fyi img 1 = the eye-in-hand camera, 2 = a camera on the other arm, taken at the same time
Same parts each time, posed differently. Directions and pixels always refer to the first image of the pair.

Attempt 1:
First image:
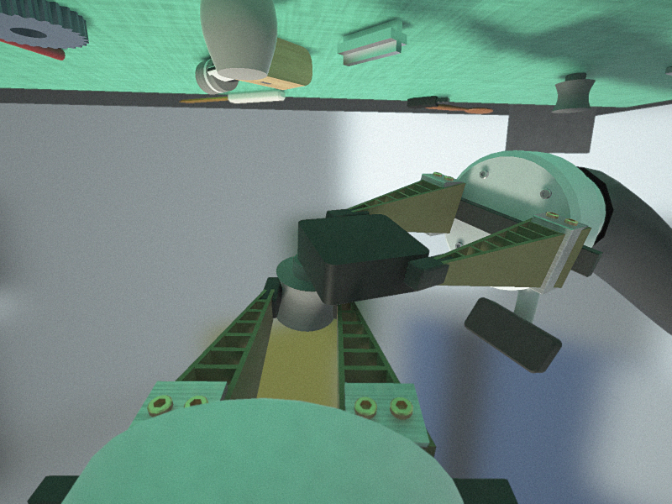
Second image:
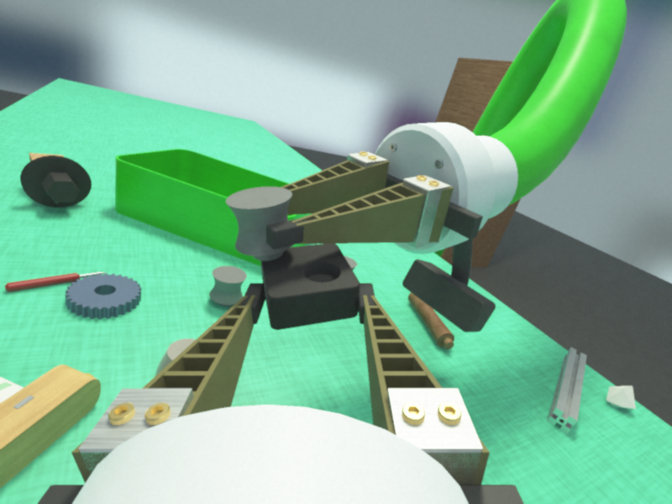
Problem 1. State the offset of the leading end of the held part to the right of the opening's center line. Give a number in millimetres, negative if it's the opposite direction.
-27

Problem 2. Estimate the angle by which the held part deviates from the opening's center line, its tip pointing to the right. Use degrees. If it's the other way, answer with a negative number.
3

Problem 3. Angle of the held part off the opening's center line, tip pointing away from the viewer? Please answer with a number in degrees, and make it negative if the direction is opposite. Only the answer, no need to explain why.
-3
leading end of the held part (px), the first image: (310, 259)
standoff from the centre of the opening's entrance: 1 mm

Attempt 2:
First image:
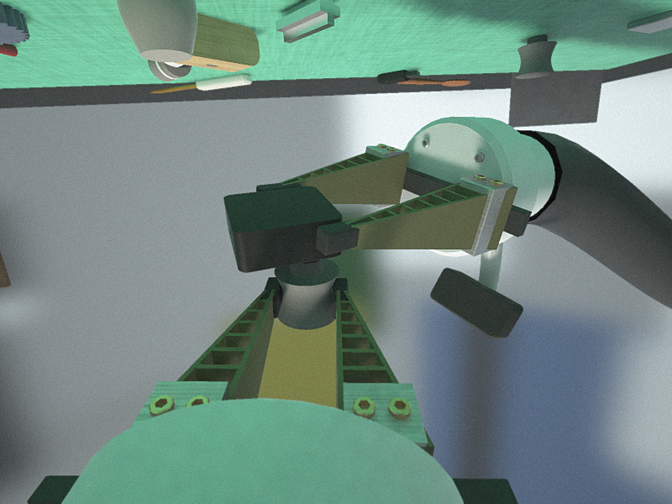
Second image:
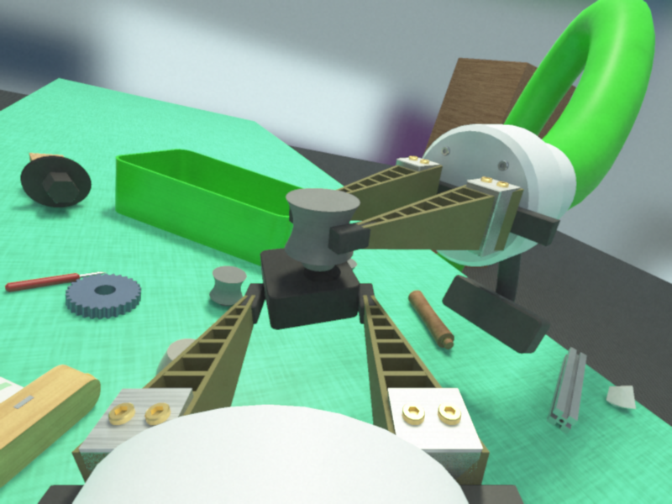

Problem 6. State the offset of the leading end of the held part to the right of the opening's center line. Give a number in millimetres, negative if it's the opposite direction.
3

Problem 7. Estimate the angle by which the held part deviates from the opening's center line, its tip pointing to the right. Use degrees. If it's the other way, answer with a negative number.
1

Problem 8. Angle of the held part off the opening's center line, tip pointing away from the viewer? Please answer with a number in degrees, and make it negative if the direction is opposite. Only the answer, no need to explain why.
5
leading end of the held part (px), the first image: (306, 256)
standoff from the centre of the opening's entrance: 7 mm

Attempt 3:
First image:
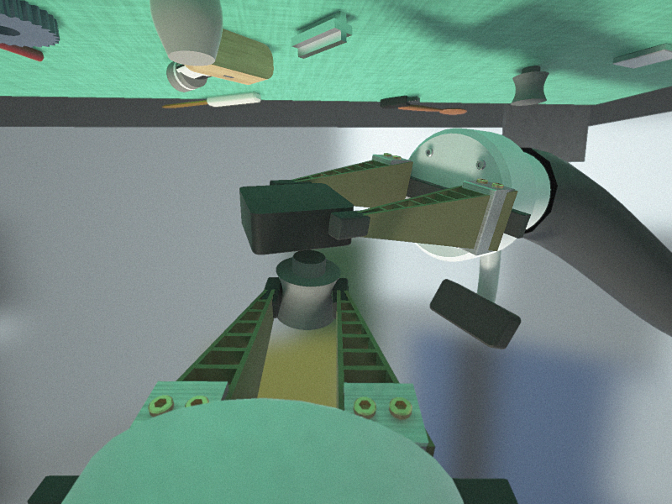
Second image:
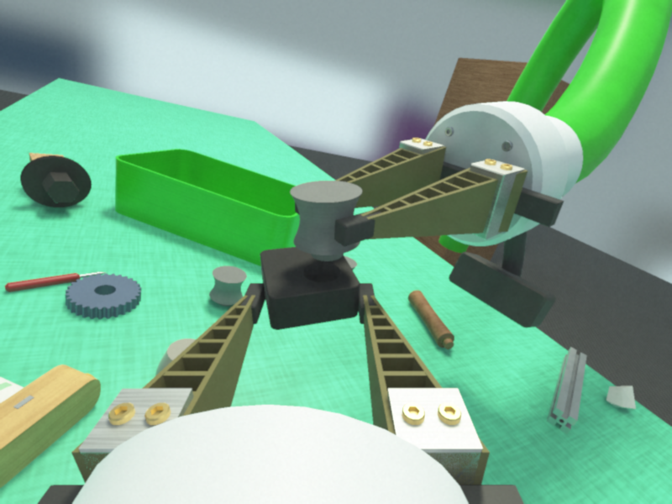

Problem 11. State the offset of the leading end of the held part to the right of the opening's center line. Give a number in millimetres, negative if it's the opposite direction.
0

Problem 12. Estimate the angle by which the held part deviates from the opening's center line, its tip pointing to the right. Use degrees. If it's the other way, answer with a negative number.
2

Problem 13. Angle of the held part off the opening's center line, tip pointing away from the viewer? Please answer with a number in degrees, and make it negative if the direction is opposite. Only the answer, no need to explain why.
0
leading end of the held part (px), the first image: (309, 256)
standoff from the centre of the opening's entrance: 8 mm

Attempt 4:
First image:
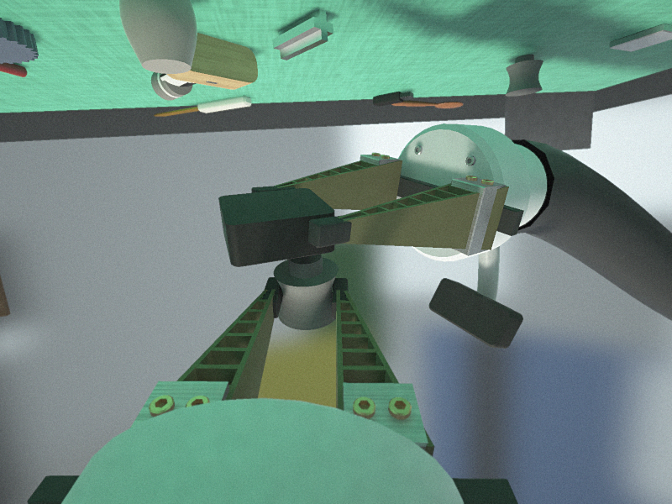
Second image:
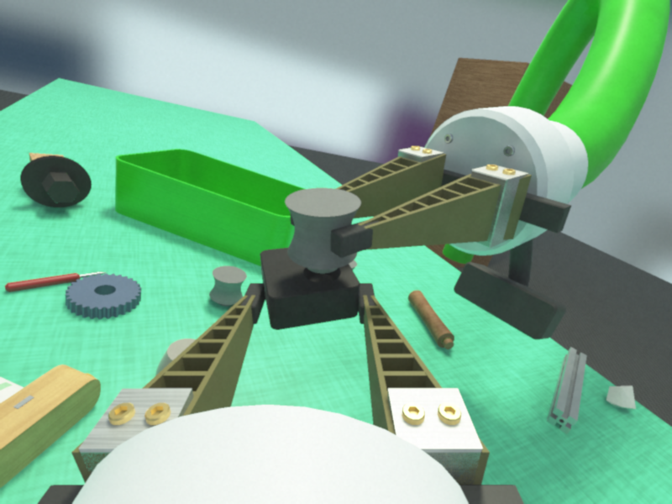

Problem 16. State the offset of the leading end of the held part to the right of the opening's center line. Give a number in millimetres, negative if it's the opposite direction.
5

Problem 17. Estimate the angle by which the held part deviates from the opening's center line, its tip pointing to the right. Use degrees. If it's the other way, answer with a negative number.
-1

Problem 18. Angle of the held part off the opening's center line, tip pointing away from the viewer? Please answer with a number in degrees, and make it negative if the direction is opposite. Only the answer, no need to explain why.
0
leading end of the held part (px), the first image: (305, 256)
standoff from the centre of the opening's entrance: 7 mm

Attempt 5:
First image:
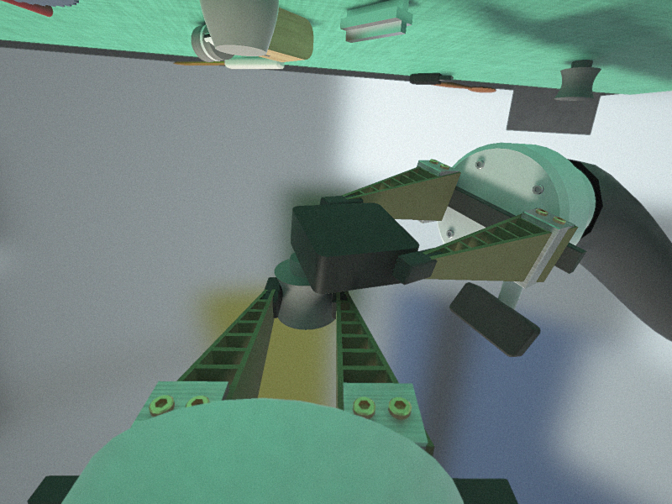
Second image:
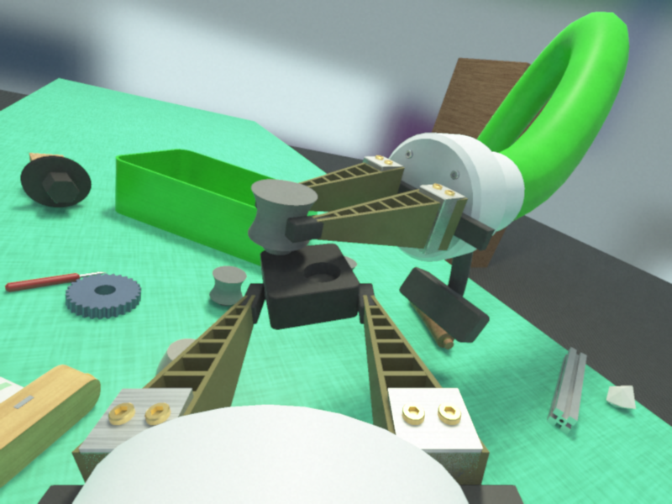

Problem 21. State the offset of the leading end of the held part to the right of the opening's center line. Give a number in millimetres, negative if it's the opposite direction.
-25

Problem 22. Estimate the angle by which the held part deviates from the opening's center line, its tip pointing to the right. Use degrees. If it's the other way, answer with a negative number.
-7

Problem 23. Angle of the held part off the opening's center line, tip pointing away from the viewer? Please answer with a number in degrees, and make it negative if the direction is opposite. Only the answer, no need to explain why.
7
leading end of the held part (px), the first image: (306, 256)
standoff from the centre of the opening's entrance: 4 mm
